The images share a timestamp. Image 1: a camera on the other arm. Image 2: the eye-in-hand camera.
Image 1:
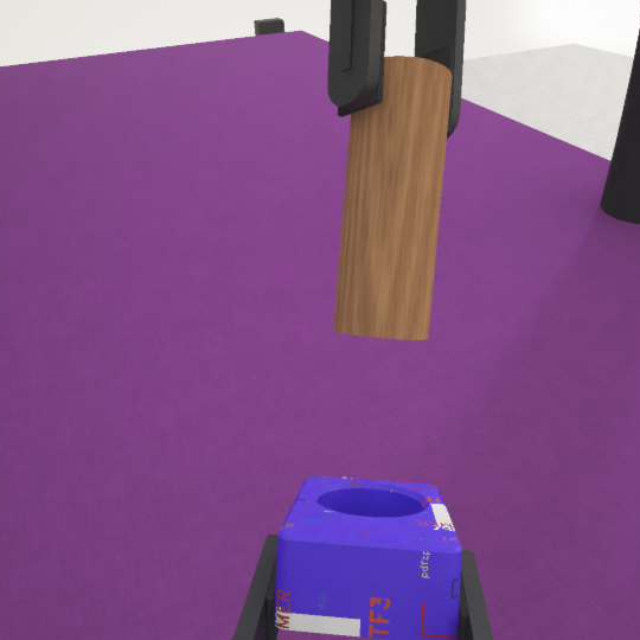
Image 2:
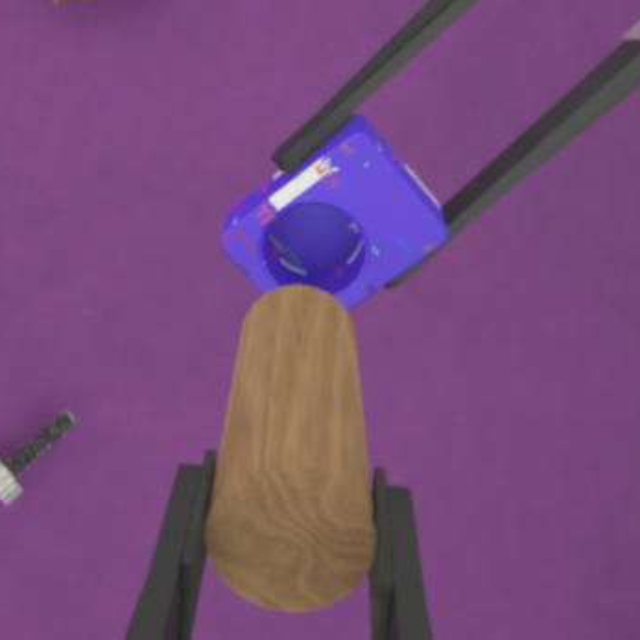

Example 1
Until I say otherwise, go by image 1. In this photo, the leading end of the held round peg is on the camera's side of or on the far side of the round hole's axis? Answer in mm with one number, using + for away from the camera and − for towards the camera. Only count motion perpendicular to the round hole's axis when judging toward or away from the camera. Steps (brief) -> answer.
Image 1: tip at (380, 334), round hole at (370, 498)
Image 2: tip at (298, 338), round hole at (313, 254)
Let g be the gap along the axis, d the offset away from image 1's camera, and s the offset to the right in image 1
s ≈ 0.6 mm
In image 1 it looks 40.9 mm out along the axis: 0.96 g + 0.28 d = 40.9
In image 2 it looks -2.1 mm across the axis (right is positive): -0.73 d - 0.68 s = -2.1
Solving: g = 41.9 mm, d = 2.3 mm
So: 2.3
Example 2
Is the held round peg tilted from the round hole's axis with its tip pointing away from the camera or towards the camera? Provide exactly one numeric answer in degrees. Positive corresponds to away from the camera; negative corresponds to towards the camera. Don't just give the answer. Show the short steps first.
Tip at (380, 334)
50 mm back along its center line: (397, 140)
If it were straight, that would be at (389, 144)
The difference has a component of 4.2 px towards the camera
At about 1.29 px/mm, that's 4.2 / 1.29 = 3.3 mm
Its back end leans asin(3.3 / 50) = 4° that way, so its tip points away from the camera
So: 4
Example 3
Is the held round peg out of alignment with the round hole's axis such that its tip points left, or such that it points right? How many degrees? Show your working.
Tip at (380, 334)
50 mm back along its center line: (397, 140)
If it were straight, that would be at (389, 144)
The difference has a component of 7.6 px right
At about 3.87 px/mm, that's 7.6 / 3.87 = 2.0 mm
Its back end leans asin(2.0 / 50) = 2° that way, so its tip points left
So: Left, 2°
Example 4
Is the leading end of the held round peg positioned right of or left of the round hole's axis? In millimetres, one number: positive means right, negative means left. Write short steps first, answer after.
Tip at (380, 334), round hole at (370, 498)
Gap along the axis ≈ 41.9 mm
Pushed straight in, it lands at (372, 495)
Its miss has a component of 2.3 px right
Scale that way ≈ 3.9 px/mm
Offset = 2.3 / 3.9 = 0.6 mm
So: 0.6
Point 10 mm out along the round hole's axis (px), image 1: (372, 458)
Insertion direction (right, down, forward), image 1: [-0.05, 1.00, -0.02]
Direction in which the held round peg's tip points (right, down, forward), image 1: [-0.08, 1.00, 0.05]
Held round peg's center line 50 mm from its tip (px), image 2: (292, 473)
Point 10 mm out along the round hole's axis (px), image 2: (312, 270)
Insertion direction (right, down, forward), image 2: [0.10, -0.30, 0.95]
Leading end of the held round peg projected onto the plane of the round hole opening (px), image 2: (305, 257)
